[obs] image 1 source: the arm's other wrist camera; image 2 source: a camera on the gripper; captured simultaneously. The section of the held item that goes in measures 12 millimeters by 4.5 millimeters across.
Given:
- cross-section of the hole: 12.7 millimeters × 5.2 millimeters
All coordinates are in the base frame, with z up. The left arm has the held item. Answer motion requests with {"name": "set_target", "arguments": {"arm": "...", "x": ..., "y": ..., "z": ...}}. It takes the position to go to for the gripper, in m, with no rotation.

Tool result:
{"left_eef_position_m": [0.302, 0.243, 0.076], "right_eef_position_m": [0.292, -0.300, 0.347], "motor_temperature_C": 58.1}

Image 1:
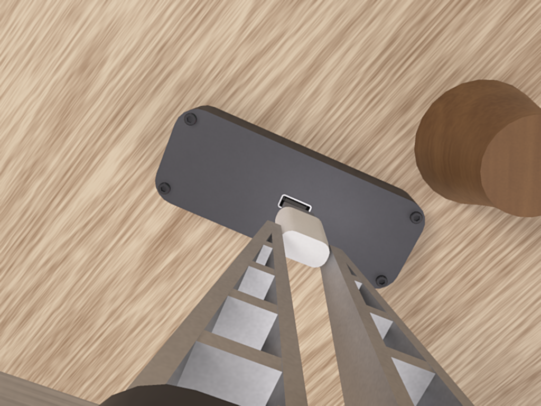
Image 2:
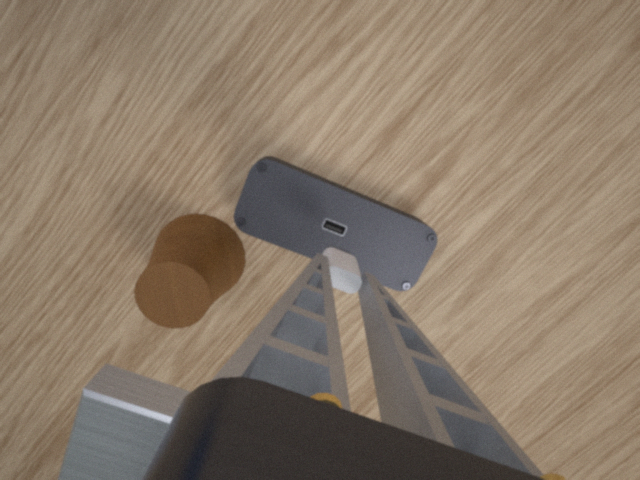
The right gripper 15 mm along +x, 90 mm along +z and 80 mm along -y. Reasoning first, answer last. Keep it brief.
Now at [0.292, -0.300, 0.347]
Move by [0.015, -0.080, 0.090]
x: 0.292 + 0.015 = 0.307
y: -0.300 - 0.080 = -0.380
z: 0.347 + 0.090 = 0.437
Answer: {"name": "set_target", "arguments": {"arm": "right", "x": 0.307, "y": -0.380, "z": 0.437}}
